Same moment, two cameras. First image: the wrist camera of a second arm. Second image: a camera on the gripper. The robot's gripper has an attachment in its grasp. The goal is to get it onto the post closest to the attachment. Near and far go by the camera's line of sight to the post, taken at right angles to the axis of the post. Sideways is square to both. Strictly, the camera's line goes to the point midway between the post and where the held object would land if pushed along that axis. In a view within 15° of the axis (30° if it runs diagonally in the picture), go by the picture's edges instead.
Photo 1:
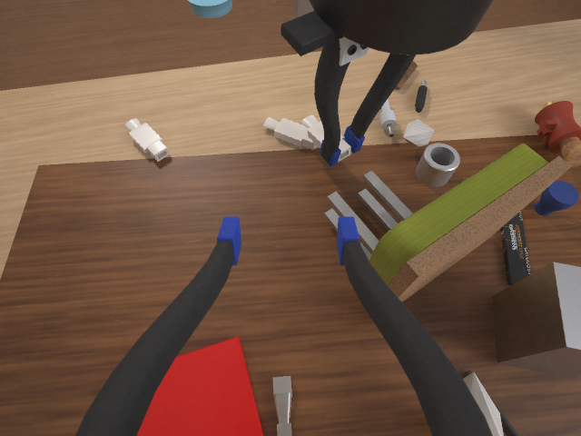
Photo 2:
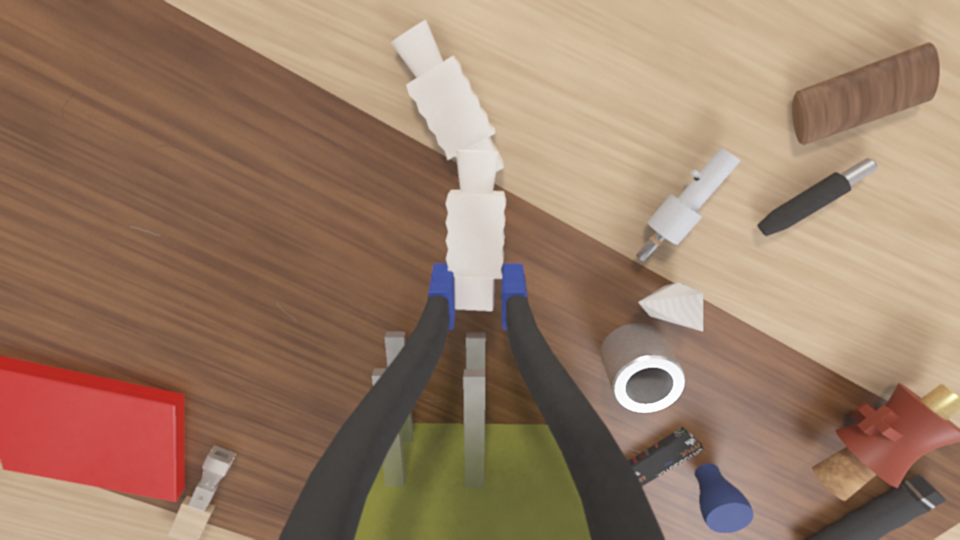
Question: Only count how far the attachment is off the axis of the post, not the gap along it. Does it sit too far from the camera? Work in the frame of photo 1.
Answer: Yes.
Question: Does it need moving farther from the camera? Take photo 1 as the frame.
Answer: No.
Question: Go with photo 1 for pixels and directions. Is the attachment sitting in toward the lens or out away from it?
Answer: out
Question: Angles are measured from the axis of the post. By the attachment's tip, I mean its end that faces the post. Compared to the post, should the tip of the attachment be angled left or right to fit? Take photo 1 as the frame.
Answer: Left.
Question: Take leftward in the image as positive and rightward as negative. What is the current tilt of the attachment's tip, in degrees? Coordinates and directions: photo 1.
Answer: -3°
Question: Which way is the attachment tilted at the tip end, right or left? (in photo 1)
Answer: Right
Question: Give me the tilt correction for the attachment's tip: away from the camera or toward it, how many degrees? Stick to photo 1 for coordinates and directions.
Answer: Away from the camera, 6°
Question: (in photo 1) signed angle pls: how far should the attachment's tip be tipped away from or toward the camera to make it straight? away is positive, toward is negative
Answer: +6°
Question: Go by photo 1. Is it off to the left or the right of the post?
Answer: left
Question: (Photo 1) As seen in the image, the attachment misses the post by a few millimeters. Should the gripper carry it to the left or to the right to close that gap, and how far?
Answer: To the right, 2.2 mm
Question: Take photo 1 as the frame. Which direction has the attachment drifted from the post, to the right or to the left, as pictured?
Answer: It has drifted to the left.
